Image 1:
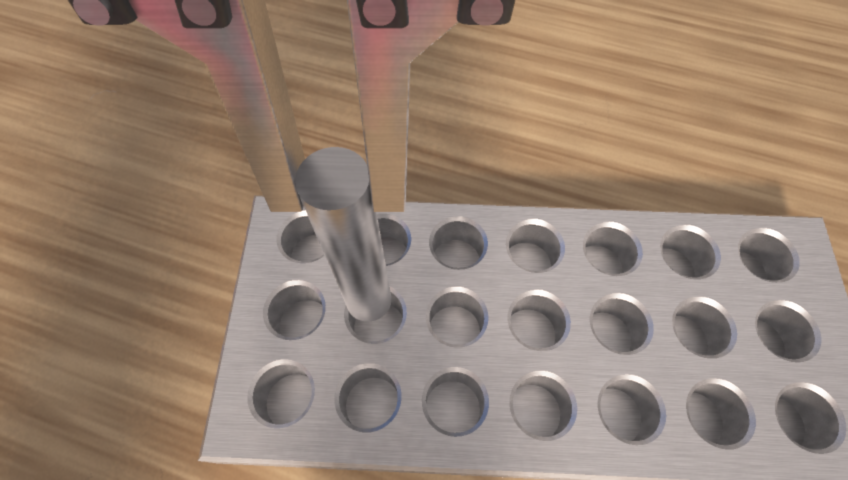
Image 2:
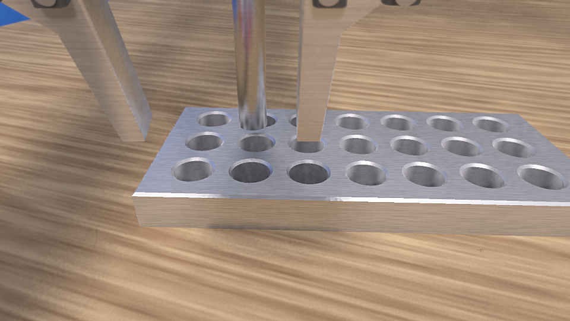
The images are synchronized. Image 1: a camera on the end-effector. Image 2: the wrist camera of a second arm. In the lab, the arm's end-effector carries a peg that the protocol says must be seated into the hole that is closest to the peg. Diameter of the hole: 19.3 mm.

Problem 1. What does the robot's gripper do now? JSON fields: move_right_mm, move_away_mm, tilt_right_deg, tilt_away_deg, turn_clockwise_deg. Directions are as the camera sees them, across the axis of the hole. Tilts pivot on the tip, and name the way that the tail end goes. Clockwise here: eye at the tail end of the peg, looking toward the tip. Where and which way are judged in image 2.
{"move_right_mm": 1.3, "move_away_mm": -1.4, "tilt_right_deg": 0, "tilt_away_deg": 0, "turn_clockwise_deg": 0}

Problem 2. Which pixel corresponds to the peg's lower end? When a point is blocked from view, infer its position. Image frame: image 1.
(368, 299)

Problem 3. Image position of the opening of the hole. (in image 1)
(375, 312)

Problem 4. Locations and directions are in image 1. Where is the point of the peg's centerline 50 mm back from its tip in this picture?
(349, 233)

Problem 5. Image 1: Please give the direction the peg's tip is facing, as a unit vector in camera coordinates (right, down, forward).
[0.00, 0.43, 0.90]

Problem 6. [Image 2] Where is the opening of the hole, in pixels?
(255, 141)

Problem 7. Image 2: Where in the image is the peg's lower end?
(253, 124)

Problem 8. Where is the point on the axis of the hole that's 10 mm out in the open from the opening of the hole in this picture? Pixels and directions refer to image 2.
(255, 125)

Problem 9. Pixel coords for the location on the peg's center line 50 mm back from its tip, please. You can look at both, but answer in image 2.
(249, 29)

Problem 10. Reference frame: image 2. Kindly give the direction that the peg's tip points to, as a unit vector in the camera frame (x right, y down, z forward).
[-0.01, 0.85, 0.53]

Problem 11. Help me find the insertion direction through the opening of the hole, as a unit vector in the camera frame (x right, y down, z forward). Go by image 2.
[-0.01, 0.85, 0.53]

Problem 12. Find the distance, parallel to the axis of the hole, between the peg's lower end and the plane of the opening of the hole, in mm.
10.3 mm

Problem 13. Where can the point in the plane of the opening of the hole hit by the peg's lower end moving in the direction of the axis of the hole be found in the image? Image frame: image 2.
(253, 140)

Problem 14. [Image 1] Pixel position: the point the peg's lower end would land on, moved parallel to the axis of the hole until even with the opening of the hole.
(371, 309)
